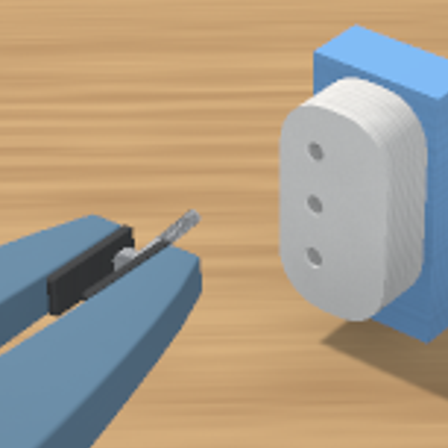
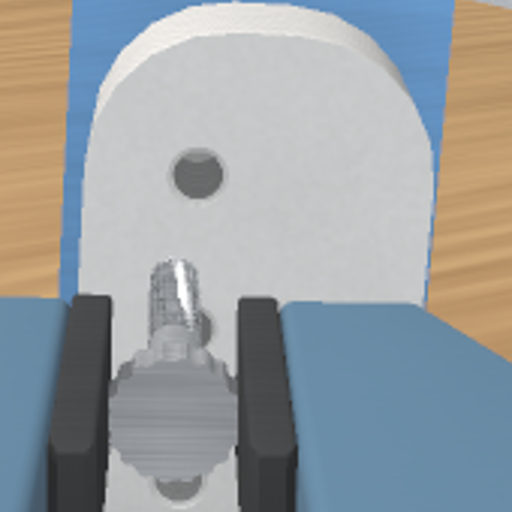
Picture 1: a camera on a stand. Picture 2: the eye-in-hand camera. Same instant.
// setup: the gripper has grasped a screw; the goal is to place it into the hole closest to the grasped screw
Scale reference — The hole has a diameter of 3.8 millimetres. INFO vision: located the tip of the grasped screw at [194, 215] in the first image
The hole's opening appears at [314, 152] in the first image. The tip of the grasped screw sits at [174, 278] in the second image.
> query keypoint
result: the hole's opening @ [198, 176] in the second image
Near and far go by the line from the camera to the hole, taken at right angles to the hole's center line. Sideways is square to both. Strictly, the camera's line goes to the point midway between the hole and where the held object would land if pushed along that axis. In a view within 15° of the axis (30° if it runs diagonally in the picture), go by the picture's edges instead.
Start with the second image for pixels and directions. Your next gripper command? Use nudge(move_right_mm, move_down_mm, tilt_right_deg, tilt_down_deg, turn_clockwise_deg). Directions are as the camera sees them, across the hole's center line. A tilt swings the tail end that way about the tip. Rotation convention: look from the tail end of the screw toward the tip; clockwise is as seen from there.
nudge(1.6, 2.6, 0, -5, 0)
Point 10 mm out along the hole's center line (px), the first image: [284, 173]
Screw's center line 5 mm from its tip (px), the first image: [178, 229]
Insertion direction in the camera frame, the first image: [0.59, -0.37, 0.72]
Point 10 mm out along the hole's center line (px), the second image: [199, 210]
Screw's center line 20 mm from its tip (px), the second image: [173, 421]
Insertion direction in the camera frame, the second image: [0.02, -0.26, 0.97]
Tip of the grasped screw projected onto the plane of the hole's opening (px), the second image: [176, 143]
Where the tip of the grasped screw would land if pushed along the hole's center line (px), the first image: [307, 139]
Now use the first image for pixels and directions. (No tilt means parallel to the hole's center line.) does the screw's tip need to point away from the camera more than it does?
yes
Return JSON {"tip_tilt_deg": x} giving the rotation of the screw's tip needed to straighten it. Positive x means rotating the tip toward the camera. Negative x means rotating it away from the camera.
{"tip_tilt_deg": -3}
